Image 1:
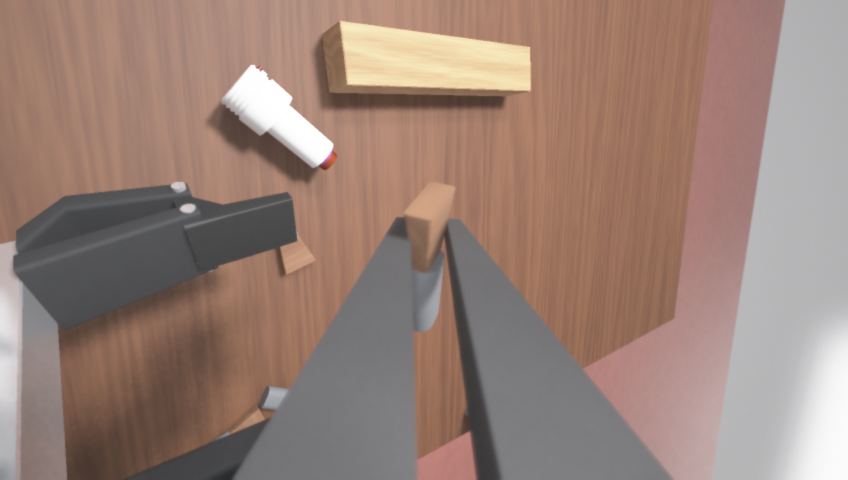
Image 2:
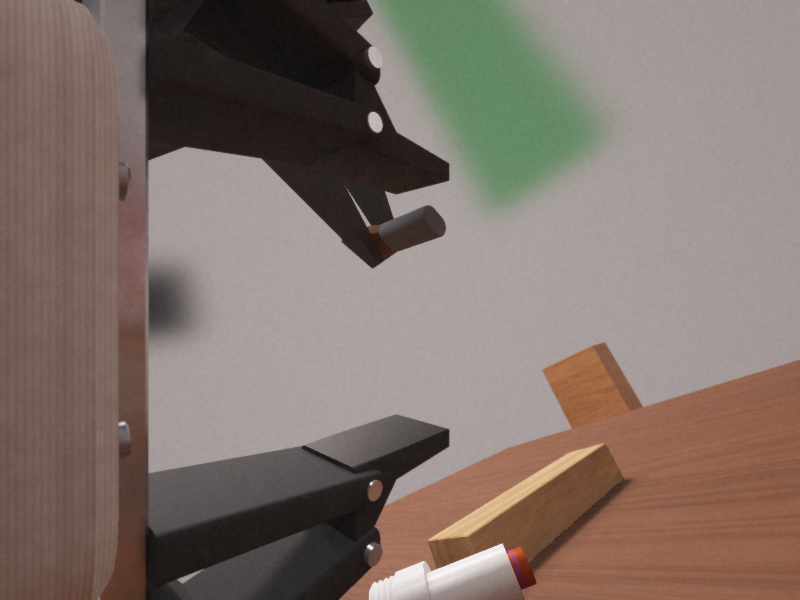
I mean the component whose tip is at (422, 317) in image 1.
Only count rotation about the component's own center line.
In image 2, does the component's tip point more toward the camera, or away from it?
Toward
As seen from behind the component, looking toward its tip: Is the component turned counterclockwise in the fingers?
No
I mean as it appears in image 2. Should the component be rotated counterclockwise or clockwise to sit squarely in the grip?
Clockwise
